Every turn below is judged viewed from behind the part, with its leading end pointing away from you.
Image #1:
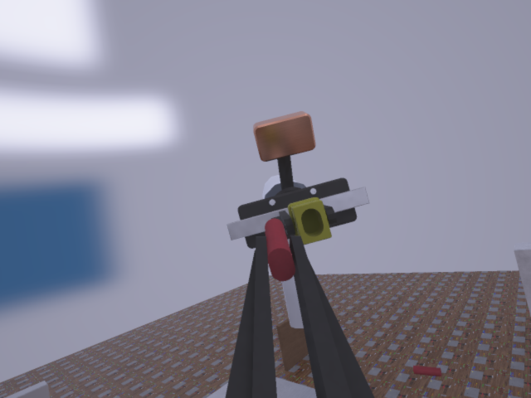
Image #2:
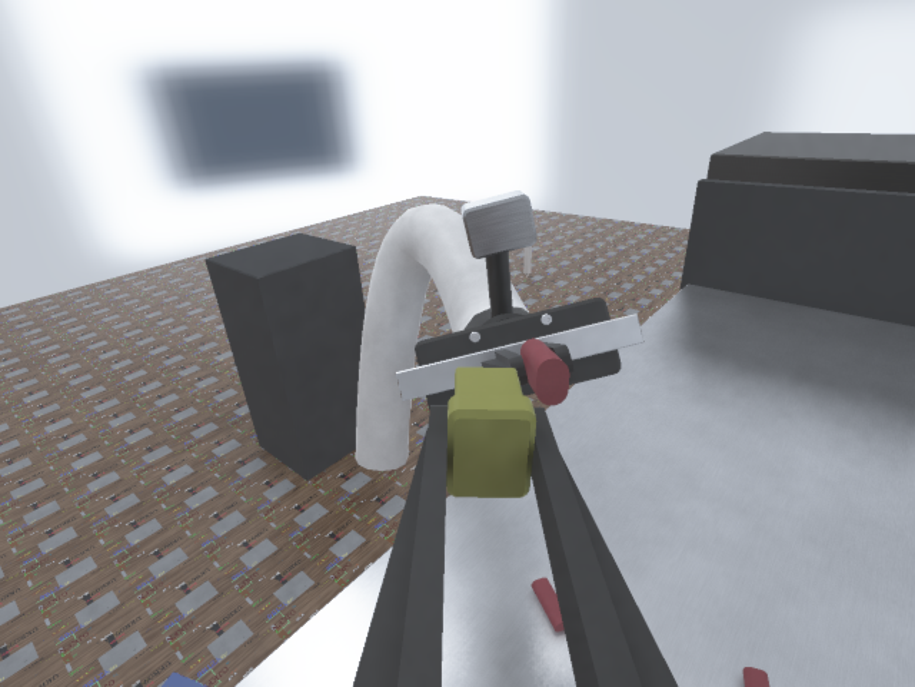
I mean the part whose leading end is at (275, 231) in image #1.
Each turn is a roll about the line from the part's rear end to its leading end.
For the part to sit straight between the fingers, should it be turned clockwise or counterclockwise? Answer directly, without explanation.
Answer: clockwise
